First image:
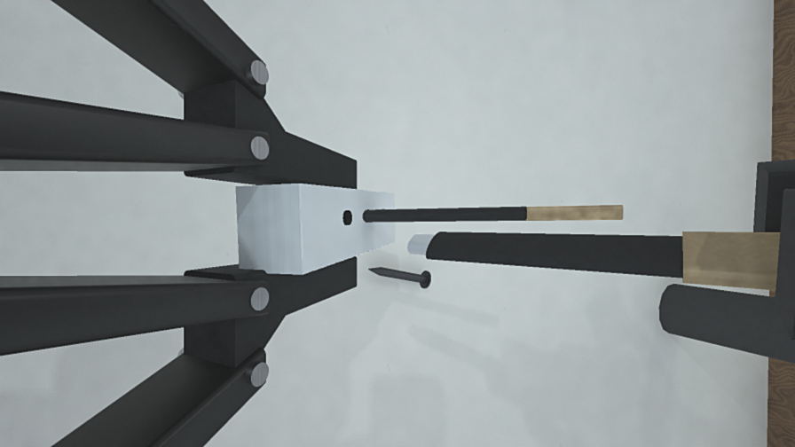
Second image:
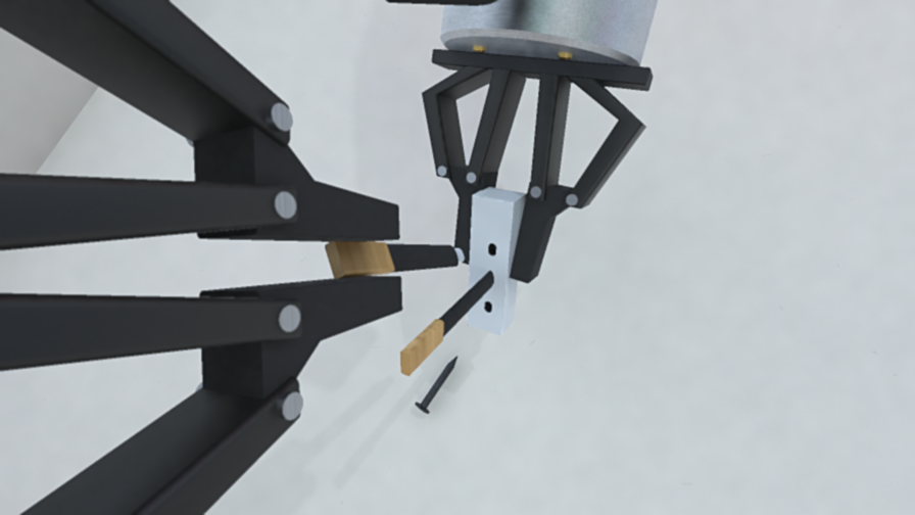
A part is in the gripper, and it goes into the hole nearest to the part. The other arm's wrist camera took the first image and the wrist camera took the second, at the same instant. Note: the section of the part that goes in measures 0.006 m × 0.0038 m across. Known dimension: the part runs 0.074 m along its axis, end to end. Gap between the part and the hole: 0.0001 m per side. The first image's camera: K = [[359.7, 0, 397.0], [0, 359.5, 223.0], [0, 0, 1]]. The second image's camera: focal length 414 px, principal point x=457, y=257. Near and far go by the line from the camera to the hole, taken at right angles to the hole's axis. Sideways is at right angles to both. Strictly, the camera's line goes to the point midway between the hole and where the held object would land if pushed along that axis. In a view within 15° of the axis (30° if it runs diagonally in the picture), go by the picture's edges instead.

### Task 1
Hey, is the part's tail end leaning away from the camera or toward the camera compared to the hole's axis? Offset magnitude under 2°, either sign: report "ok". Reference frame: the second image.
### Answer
Toward
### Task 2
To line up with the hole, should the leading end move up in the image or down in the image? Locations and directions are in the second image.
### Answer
Down
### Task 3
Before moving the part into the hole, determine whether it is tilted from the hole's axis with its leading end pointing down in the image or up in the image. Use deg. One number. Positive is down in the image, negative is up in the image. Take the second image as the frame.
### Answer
14
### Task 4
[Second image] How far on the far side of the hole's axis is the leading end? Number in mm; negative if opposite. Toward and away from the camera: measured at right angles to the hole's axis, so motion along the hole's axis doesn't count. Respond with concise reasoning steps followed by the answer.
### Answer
The second image: leading end at x=459, y=255, hole at x=492, y=249
The first image: leading end at x=413, y=244, hole at x=347, y=217
Let g be the gap along the axis, d the offset away from the second image's camera, and s the offset downward in the second image
s ≈ -6.9 mm
In the second image it looks 11.8 mm out along the axis: 0.53 g + 0.84 d + 0.03 s = 11.8
In the first image it looks 16.0 mm out along the axis: 0.91 g + 0.31 d + 0.27 s = 16.0
Solving: g = 18.8 mm, d = 2.4 mm
Final answer: 2.4
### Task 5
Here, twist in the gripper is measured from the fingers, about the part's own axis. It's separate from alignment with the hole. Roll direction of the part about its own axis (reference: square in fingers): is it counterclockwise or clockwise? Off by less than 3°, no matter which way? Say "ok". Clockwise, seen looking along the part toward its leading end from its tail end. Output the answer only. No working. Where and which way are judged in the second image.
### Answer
Counterclockwise
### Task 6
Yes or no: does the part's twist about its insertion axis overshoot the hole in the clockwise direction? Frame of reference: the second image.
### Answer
No
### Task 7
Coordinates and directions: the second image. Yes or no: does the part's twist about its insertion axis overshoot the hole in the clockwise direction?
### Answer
No
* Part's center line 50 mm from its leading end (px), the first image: x=667, y=255
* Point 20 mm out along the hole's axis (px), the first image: x=420, y=216
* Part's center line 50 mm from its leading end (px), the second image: x=389, y=257
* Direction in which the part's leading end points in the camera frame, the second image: [0.42, -0.02, 0.91]
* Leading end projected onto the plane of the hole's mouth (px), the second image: x=479, y=240
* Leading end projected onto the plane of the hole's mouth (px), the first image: x=343, y=243
